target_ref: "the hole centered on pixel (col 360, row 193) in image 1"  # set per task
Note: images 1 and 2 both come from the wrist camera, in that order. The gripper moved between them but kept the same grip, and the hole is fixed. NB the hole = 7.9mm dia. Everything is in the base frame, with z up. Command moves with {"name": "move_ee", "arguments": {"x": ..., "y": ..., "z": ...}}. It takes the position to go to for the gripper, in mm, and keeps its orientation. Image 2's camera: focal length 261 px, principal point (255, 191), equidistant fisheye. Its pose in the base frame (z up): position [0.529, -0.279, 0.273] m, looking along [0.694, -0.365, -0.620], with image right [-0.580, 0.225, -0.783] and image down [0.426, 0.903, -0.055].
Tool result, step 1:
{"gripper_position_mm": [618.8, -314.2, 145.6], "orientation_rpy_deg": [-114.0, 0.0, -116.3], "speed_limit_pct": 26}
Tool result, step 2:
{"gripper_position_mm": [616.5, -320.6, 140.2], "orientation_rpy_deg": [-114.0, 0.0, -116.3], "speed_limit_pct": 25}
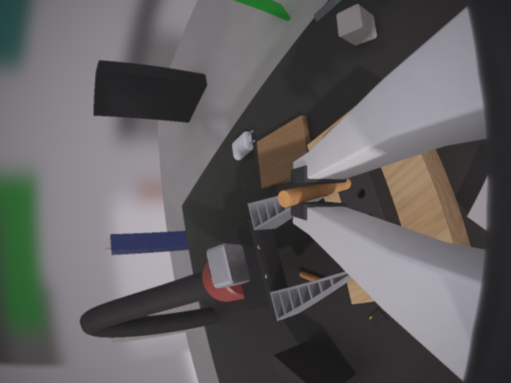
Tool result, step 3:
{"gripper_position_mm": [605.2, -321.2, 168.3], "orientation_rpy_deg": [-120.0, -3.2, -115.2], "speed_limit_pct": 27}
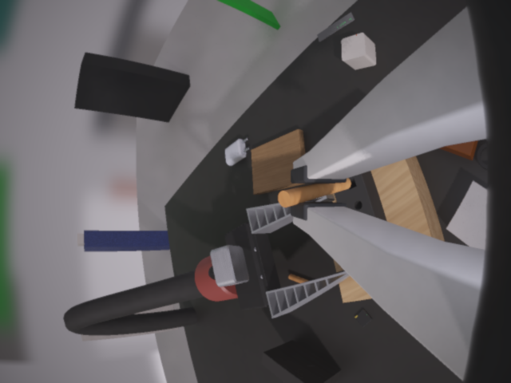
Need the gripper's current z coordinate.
168.3 mm
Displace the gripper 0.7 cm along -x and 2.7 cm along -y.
{"name": "move_ee", "arguments": {"x": 598.2, "y": -348.2, "z": 168.3}}
